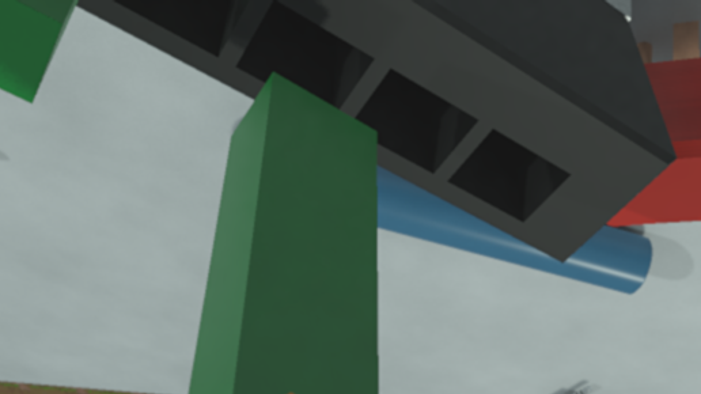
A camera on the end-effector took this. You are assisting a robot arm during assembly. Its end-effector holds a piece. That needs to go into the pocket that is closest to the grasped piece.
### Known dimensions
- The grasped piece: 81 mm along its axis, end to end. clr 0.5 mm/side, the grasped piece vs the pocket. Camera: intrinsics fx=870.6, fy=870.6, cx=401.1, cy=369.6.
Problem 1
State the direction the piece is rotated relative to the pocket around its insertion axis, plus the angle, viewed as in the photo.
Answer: clockwise, 1.7°
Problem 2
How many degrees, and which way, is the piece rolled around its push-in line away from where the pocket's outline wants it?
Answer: 1.7° clockwise.
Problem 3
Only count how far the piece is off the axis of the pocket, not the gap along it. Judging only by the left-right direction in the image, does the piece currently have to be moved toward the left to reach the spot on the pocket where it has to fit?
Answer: Yes
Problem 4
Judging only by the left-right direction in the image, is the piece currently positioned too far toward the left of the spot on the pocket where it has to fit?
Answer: No
